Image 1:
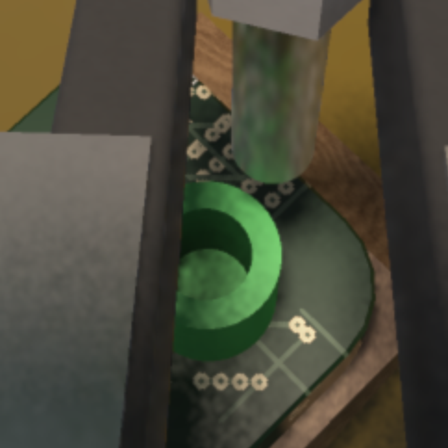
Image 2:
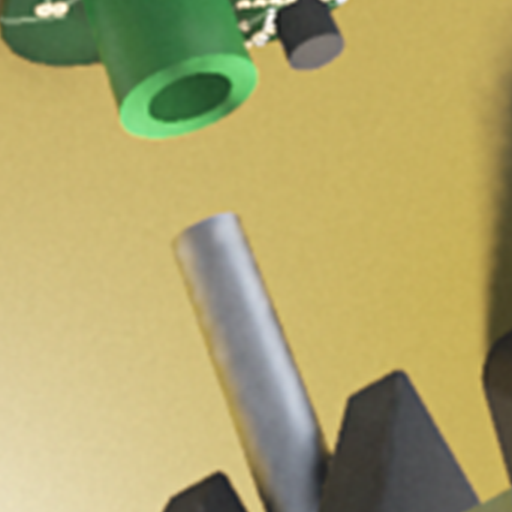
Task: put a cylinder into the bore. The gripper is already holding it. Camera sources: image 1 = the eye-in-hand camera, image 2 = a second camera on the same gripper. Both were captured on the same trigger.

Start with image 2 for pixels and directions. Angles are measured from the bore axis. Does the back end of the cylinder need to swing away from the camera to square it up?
No
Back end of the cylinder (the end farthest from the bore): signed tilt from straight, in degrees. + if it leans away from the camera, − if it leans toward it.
4°
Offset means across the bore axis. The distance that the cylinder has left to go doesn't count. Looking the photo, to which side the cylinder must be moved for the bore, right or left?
Right
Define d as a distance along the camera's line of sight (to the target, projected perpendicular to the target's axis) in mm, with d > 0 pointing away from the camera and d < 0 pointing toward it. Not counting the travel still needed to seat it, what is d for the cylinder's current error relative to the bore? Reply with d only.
9.4
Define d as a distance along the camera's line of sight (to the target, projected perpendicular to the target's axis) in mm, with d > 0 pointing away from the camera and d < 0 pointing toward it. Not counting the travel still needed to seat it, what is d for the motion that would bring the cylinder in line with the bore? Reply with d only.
-9.4
